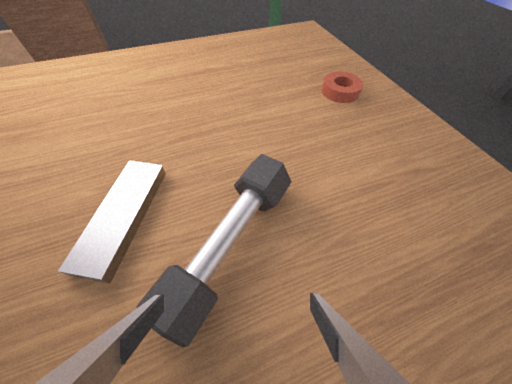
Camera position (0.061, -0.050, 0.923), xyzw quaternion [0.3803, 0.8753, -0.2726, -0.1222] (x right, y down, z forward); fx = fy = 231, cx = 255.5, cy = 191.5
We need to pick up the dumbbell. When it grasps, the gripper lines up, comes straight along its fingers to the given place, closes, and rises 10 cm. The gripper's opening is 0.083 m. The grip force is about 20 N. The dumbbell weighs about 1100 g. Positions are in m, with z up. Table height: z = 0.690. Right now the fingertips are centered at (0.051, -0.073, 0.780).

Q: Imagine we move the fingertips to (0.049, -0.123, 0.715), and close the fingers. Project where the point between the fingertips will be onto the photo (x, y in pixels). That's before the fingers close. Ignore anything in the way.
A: (203, 270)

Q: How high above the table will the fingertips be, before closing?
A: 0.025 m

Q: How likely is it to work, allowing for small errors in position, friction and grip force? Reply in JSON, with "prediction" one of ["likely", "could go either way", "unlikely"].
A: {"prediction": "unlikely"}

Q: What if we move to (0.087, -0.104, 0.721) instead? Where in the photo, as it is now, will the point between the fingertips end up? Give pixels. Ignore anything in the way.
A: (179, 323)

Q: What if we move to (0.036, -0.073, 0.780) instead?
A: (255, 281)

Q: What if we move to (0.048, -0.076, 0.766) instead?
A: (238, 298)
